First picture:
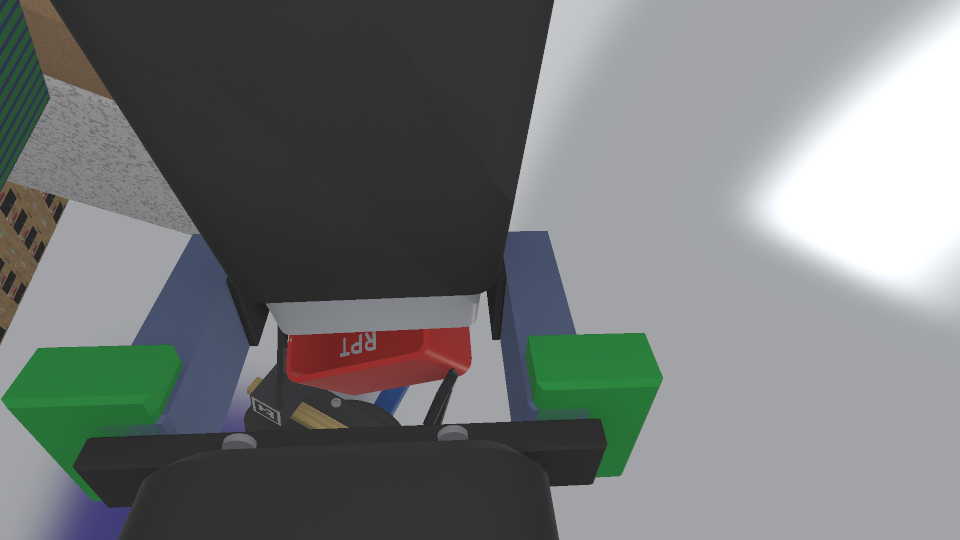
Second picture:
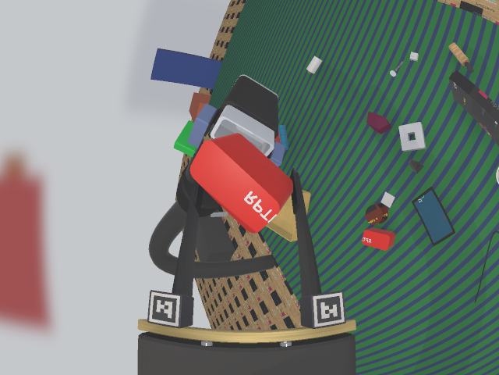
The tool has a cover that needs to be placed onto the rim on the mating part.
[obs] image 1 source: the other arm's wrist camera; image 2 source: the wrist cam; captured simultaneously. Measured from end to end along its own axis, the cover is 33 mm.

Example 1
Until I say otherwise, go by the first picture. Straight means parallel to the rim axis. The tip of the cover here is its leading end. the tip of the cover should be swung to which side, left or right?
right
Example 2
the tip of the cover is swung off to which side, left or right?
left
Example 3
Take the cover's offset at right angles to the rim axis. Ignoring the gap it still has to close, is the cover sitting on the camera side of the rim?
No
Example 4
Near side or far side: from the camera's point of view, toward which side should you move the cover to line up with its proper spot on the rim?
Near side
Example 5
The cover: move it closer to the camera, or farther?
Closer
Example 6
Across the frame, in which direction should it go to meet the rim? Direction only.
right
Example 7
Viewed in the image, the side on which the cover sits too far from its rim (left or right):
Left
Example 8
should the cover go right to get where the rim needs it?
yes
